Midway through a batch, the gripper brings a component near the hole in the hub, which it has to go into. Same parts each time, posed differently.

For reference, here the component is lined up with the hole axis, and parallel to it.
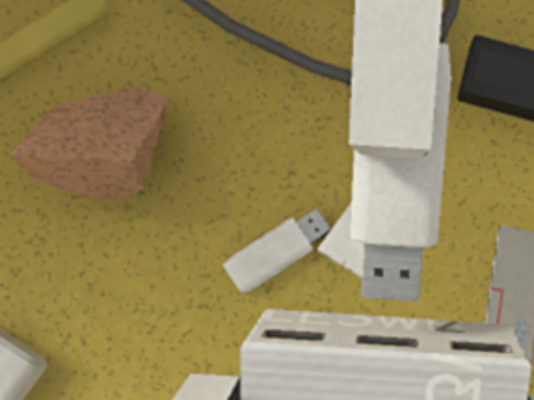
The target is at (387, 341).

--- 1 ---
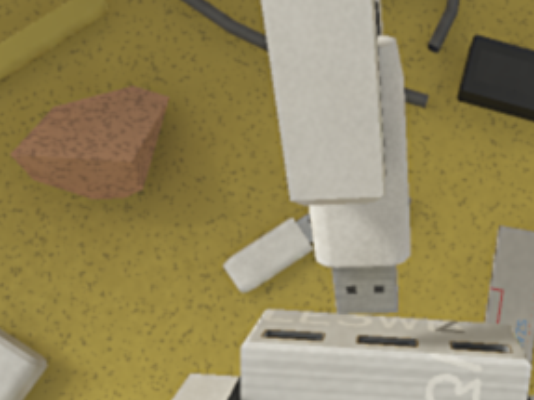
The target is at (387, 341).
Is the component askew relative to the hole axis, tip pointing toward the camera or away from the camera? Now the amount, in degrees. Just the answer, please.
17° away

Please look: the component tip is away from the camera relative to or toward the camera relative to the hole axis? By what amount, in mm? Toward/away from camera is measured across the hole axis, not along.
8 mm toward

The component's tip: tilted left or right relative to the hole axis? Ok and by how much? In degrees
6° right

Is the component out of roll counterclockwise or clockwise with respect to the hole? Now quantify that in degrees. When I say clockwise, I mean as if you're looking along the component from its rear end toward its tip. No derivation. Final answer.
1° clockwise

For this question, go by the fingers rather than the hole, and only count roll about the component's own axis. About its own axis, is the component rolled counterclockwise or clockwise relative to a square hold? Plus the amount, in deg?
1° clockwise
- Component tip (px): (368, 307)
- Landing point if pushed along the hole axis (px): (365, 354)

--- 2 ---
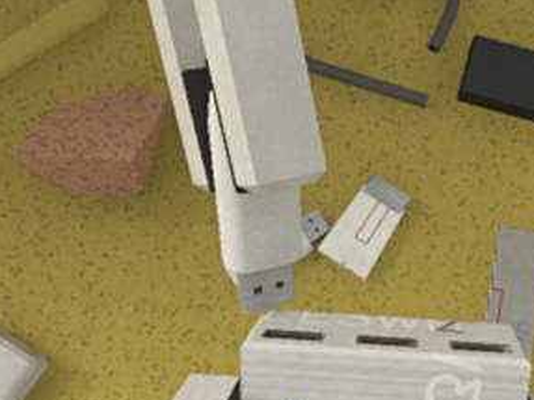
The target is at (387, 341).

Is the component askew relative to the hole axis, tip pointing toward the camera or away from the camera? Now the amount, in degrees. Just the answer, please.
16° away

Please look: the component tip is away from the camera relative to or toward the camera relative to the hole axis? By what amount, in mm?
19 mm away

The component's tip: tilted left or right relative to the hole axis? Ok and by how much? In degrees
2° right

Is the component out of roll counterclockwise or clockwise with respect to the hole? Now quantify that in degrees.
33° counterclockwise

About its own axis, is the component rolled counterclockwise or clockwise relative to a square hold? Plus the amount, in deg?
2° clockwise
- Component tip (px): (266, 303)
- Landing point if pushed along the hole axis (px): (266, 309)

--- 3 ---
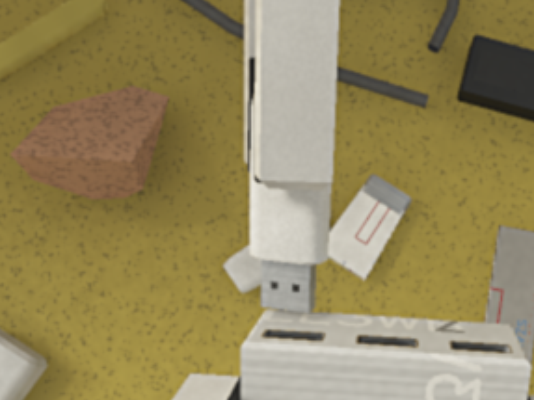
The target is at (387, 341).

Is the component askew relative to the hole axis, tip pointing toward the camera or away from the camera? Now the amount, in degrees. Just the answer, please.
0°

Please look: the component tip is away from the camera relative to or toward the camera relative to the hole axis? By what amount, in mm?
17 mm away

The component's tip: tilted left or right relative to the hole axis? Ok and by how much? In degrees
0°

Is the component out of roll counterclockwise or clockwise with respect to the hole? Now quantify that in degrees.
12° clockwise

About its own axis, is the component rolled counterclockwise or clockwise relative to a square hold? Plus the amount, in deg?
29° clockwise
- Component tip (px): (288, 307)
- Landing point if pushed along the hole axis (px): (288, 313)

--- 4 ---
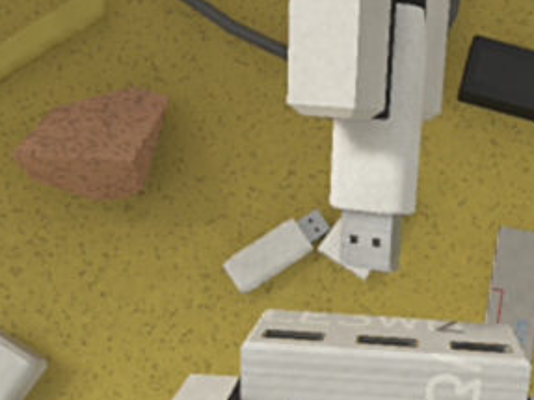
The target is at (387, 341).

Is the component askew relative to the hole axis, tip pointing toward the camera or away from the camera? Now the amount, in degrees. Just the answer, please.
3° toward

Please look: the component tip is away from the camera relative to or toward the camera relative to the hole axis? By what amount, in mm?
0 mm

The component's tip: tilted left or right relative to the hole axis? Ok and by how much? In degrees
0°

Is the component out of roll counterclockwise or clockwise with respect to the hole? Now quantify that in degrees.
27° clockwise

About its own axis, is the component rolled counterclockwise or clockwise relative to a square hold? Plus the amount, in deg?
0°
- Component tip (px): (368, 267)
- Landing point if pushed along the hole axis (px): (364, 339)

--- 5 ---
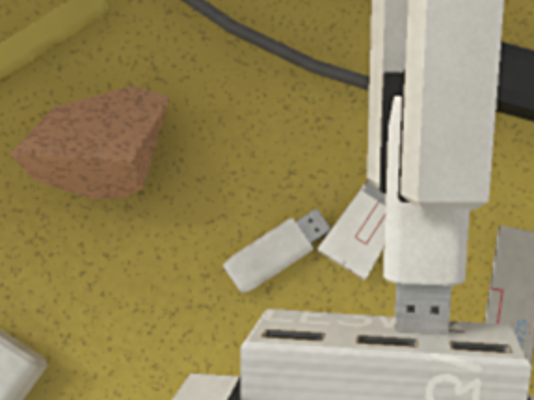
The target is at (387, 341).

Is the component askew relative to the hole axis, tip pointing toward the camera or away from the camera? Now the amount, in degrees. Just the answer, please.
0°

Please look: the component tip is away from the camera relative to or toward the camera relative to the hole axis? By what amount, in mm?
8 mm away

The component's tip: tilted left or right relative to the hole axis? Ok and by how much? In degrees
1° right

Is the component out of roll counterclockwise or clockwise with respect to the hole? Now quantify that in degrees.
1° clockwise

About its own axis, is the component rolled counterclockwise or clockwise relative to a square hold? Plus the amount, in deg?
18° clockwise
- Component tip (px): (421, 330)
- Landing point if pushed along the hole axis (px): (421, 331)

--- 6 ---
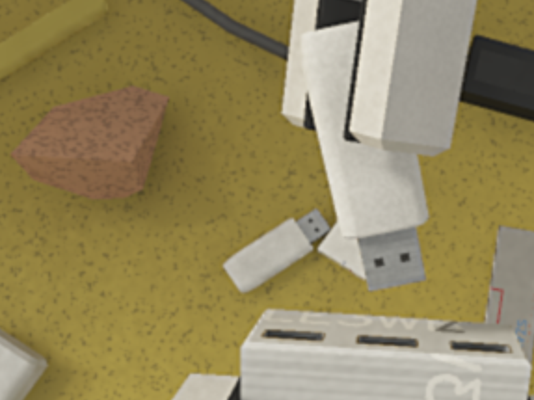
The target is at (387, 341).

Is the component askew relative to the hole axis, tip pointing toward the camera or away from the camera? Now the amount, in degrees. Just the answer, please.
4° away

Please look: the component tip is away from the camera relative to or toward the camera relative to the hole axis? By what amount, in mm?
1 mm toward

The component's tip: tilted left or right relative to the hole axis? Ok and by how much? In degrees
15° right

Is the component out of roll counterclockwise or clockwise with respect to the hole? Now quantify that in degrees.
1° counterclockwise

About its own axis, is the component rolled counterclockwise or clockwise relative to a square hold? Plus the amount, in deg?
30° clockwise
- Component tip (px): (397, 282)
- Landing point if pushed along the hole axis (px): (393, 343)

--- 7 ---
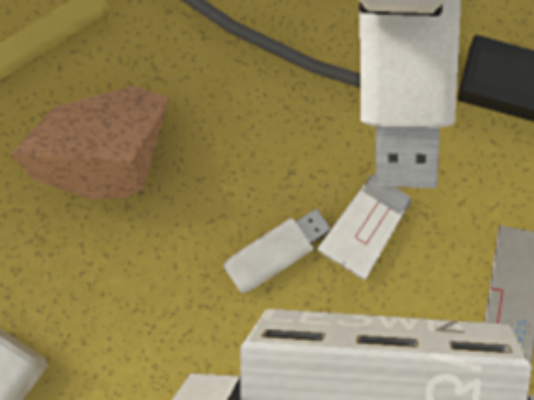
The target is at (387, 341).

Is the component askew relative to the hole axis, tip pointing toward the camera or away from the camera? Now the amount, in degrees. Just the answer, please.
7° away

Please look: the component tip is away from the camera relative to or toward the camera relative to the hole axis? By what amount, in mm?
2 mm toward

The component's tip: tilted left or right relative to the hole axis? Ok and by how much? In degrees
3° right

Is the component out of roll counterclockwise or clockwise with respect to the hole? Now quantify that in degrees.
0°
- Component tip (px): (406, 184)
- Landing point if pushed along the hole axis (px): (395, 345)
